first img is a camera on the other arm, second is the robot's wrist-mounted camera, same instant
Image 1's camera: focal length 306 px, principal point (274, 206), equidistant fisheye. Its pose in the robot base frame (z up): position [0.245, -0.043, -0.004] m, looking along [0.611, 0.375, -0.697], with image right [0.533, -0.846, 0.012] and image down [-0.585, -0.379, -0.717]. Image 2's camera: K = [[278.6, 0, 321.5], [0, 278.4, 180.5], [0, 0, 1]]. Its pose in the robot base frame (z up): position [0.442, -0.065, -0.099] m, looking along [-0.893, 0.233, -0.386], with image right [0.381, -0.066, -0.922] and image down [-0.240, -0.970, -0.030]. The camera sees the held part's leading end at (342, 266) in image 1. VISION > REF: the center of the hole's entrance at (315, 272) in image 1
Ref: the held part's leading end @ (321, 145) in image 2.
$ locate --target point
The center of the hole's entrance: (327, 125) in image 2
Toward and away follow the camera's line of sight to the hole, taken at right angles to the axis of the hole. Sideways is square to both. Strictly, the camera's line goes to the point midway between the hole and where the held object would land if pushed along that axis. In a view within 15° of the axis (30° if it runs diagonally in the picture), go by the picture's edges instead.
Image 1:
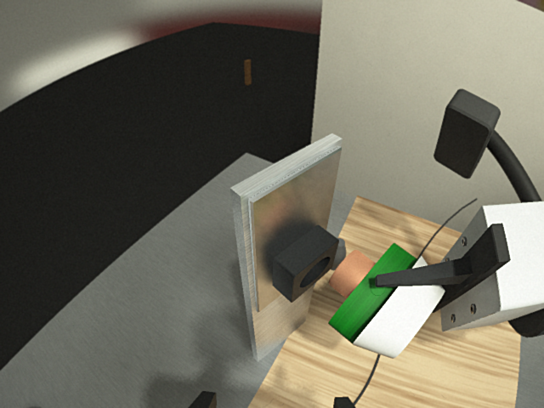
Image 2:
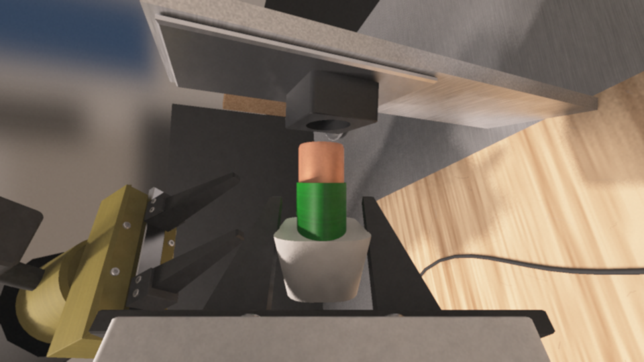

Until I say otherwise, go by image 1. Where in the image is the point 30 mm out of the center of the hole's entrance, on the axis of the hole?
(356, 305)
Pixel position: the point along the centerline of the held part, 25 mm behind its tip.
(377, 293)
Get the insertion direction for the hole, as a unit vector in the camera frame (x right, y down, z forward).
[-0.68, -0.52, 0.52]
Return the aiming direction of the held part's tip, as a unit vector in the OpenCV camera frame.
[-0.69, -0.53, 0.49]
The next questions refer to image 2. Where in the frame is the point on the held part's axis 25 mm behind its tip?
(321, 208)
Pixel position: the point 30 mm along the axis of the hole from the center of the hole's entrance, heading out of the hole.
(325, 193)
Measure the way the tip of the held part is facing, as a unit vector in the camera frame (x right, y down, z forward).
[0.00, -1.00, 0.00]
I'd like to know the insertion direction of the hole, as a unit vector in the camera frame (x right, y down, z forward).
[0.03, -1.00, 0.00]
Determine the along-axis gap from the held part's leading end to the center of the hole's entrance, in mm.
10
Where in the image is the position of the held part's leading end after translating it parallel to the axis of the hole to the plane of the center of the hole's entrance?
(322, 119)
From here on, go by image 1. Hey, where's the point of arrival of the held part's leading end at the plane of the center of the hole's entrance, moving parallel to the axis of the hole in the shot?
(328, 255)
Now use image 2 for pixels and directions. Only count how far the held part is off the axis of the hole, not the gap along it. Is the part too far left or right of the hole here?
left
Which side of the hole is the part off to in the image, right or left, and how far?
Left, 2 mm
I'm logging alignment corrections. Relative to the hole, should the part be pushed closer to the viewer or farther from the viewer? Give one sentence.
It should be pushed farther from the viewer.
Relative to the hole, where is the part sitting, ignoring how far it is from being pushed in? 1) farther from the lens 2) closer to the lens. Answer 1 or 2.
2
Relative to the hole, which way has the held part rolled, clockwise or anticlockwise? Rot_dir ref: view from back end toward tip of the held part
Anticlockwise
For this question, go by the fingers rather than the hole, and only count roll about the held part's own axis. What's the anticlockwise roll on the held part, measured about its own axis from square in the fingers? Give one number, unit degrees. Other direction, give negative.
-1
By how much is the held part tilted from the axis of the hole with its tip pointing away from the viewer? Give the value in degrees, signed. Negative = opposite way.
0
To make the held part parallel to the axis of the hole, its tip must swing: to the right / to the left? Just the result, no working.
Right
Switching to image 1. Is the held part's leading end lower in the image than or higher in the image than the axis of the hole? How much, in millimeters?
12 mm higher
